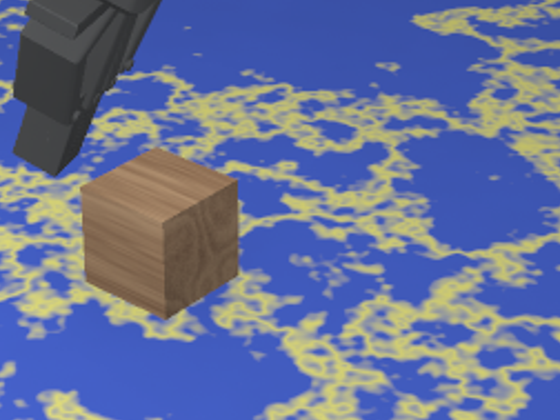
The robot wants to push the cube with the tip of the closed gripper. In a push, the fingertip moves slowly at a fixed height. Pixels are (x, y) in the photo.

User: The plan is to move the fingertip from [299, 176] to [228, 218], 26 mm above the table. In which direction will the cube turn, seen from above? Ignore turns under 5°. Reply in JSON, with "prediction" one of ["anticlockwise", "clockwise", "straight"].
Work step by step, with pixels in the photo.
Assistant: In the photo, it goes mostly left.
The center of mass is at [160, 231]. Projected to the push's height, it's at [160, 217].
The push's line passes below the center of mass.
Pushing left, below the center of mass, turns it clockwise.
Answer: {"prediction": "clockwise"}
